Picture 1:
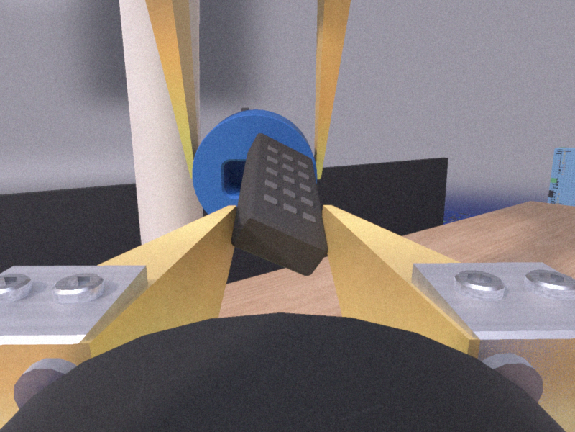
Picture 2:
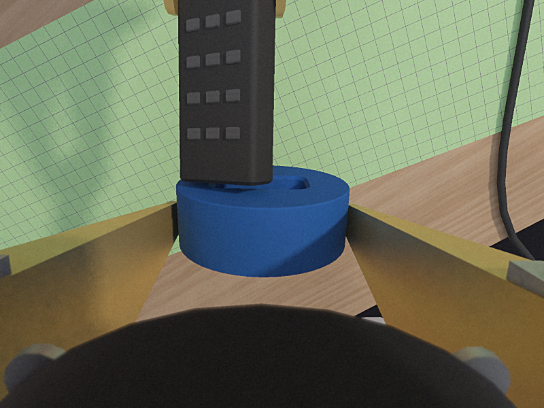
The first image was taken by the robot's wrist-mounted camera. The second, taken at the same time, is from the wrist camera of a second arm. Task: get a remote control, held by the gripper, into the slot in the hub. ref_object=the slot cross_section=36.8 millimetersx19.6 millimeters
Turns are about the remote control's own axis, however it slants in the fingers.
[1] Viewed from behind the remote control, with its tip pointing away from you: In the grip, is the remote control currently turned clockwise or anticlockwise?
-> Clockwise
